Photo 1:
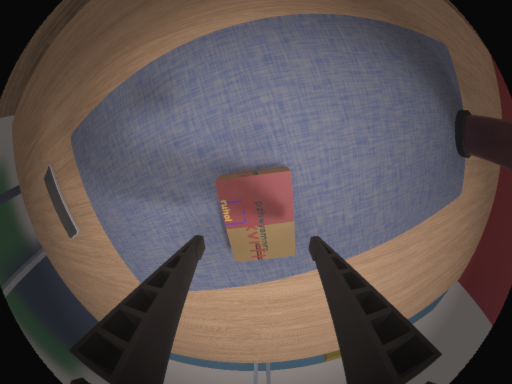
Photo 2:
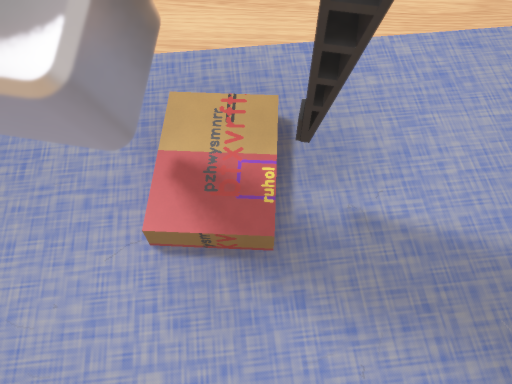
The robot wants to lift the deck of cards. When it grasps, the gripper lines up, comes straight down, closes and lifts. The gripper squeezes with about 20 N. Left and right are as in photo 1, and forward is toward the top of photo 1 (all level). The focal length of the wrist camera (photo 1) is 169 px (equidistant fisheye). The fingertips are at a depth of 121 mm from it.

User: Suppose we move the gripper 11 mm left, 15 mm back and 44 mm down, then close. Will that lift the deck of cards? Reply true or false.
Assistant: false

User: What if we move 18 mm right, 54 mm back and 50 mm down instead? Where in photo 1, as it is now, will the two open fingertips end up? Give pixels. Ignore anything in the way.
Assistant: (238, 254) and (306, 253)

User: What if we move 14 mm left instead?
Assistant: (188, 240) and (291, 243)

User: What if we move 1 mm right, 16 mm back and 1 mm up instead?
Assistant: (208, 258) and (307, 259)

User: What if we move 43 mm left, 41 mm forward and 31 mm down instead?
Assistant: (164, 179) and (253, 178)

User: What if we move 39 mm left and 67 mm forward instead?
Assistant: (144, 155) and (258, 150)

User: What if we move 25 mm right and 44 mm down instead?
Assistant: (241, 216) and (321, 215)
